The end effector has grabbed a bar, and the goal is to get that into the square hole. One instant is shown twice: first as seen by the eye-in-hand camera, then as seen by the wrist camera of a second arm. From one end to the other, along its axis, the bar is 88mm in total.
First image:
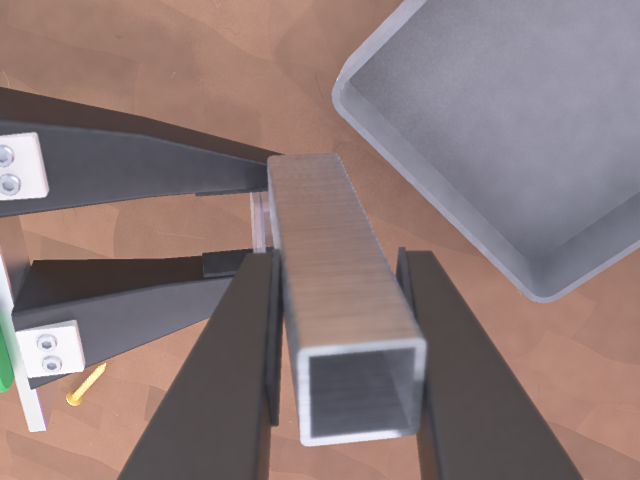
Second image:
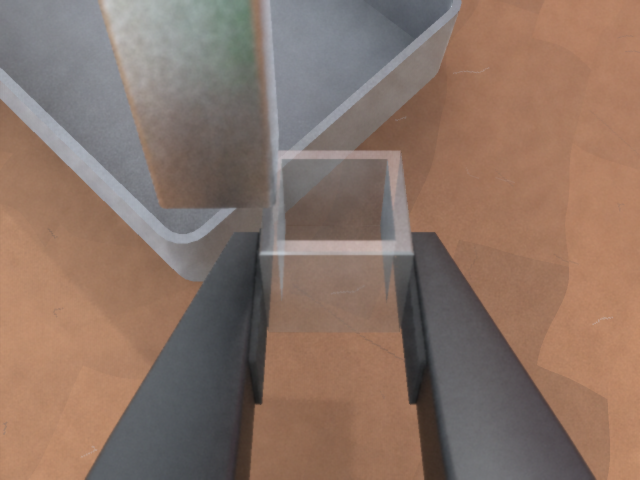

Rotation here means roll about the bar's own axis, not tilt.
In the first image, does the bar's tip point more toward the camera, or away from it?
Away
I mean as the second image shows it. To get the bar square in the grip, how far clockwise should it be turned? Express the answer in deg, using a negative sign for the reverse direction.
0
